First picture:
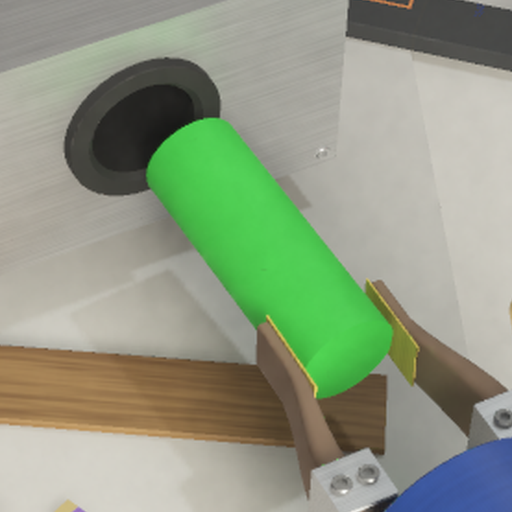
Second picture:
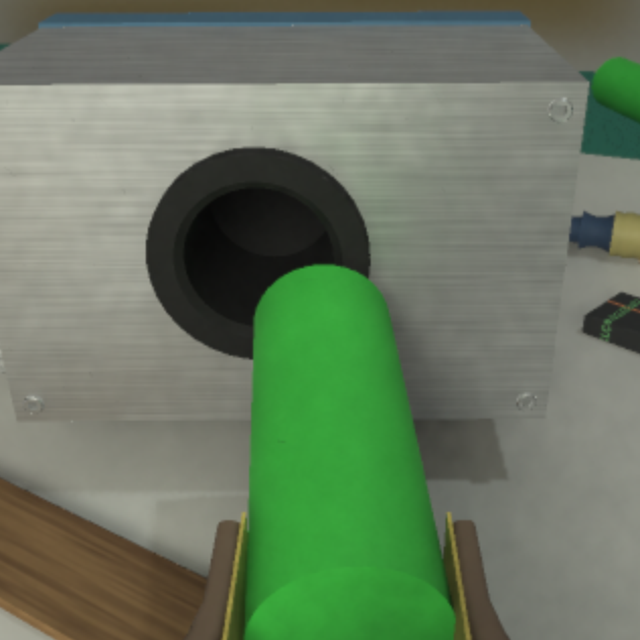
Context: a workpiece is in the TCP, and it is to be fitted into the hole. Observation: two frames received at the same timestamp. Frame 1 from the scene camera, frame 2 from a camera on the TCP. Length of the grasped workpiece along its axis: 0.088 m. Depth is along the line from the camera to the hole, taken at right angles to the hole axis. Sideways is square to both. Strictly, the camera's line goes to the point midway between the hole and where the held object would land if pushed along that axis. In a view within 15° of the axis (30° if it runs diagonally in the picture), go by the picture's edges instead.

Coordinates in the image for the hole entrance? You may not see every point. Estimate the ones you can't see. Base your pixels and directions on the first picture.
[146, 133]
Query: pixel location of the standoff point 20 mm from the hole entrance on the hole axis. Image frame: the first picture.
[176, 175]
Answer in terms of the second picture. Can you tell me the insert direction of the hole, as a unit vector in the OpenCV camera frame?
[0.00, -0.50, 0.87]
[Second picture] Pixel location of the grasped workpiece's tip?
[322, 325]
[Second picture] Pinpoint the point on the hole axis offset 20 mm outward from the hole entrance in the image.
[249, 303]
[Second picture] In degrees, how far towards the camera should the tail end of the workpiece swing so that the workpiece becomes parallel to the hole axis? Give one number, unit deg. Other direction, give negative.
3
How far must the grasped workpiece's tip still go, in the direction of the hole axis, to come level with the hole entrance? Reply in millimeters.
1.7 mm
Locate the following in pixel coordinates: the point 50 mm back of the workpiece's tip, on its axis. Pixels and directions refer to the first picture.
[277, 269]
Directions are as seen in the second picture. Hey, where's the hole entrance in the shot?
[258, 263]
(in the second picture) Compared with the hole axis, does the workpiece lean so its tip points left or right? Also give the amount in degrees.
left, 5°
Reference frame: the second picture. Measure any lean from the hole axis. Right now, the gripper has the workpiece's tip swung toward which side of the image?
Left
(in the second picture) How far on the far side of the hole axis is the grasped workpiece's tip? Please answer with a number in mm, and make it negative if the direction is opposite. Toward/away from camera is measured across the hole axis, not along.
12.5
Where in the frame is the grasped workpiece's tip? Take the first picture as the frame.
[191, 156]
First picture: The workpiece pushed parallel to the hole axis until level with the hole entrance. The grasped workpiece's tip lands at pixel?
[188, 153]
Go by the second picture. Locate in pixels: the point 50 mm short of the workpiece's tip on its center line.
[335, 470]
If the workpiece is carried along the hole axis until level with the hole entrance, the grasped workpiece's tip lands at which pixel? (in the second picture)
[322, 321]
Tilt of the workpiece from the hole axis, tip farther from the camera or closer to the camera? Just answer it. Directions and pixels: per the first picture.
closer
